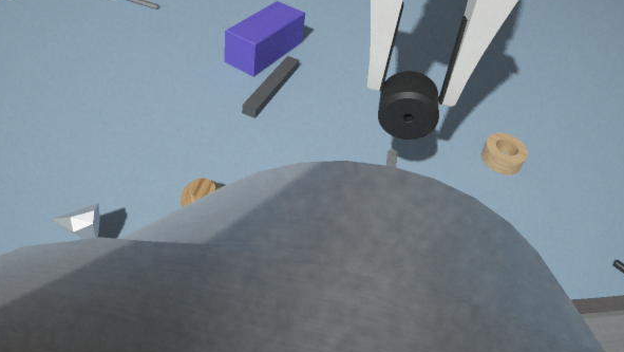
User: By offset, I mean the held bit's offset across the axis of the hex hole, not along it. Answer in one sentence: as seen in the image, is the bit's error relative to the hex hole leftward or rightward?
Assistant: Its error is leftward.
